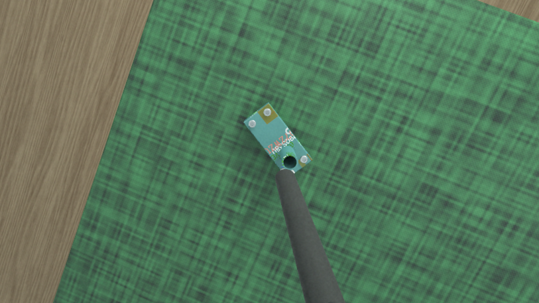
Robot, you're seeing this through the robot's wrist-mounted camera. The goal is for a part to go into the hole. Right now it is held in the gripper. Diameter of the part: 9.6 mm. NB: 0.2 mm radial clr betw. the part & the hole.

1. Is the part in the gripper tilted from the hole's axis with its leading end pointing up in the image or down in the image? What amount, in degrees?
Up, 7°
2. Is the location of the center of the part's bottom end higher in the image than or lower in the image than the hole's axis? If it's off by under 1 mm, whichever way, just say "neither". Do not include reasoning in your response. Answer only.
Higher
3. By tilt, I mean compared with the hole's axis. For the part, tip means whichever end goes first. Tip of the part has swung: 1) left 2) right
1
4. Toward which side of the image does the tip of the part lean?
Left
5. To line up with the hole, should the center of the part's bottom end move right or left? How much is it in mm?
Right, 10.5 mm
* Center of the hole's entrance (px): [290, 162]
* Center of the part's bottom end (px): [282, 168]
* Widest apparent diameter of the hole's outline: 13 px
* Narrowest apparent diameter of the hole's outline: 13 px
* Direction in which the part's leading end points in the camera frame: [0.05, -0.25, 0.97]
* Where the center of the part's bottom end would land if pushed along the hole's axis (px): [276, 139]
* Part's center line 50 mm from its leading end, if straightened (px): [288, 201]
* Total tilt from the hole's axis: 8°
